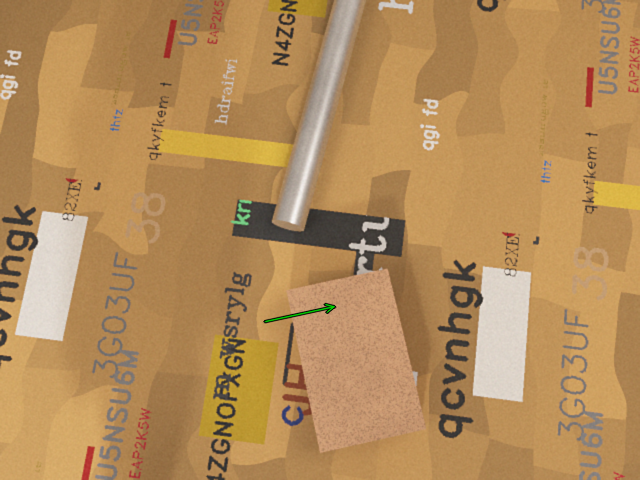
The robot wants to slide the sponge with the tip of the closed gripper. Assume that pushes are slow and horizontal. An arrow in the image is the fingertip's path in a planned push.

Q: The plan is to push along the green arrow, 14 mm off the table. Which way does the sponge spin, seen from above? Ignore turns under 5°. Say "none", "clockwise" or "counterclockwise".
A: clockwise

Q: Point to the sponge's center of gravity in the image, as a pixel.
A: (353, 359)
